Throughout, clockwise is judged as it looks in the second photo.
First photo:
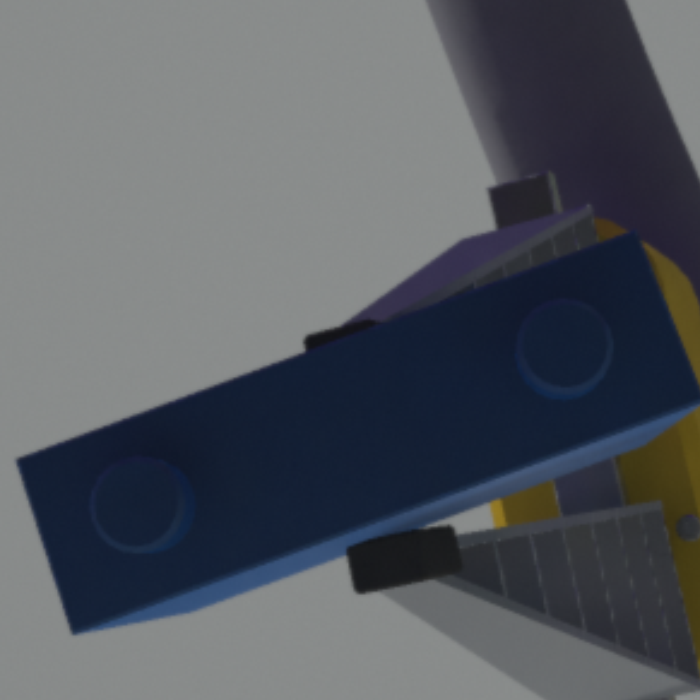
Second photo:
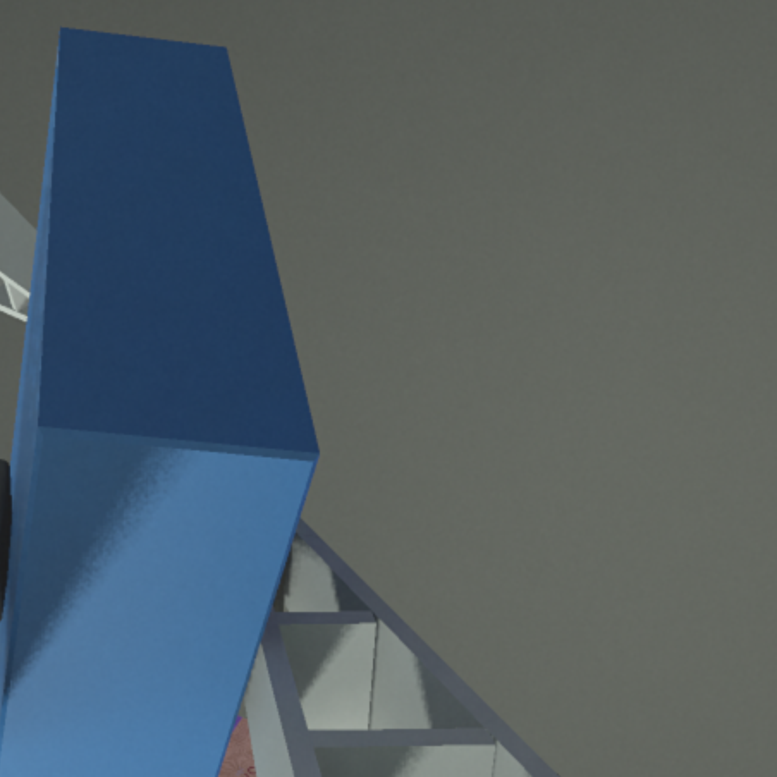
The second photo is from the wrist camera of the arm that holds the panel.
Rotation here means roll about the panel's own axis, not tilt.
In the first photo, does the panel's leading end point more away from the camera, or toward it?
Toward
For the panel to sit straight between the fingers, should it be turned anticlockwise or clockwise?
Anticlockwise
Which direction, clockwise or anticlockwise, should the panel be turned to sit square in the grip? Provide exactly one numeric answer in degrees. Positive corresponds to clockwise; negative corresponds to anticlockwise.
-8
